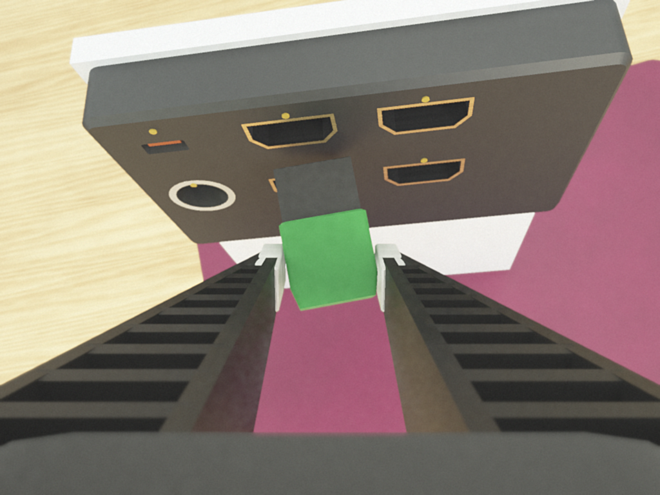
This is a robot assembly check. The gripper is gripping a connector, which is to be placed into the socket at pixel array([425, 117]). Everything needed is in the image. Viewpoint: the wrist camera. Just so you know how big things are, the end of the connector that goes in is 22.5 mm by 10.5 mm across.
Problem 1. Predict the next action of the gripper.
Tilt the connector's rear end 7° left and 15° closer to the camera, pivoting on its tip. Turn it 8° counterclockwise, as seen from its rear end. Move the connector 33.0 mm right and 12.8 mm closer to the camera. Then guide it straight in.
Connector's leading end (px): [311, 167]
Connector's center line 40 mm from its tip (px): [337, 301]
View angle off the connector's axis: 74°
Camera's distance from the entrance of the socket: 16.3 cm
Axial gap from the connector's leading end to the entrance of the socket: 5.1 mm
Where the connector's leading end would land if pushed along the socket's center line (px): [311, 152]
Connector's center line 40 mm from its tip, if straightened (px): [316, 297]
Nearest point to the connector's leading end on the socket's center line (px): [426, 133]
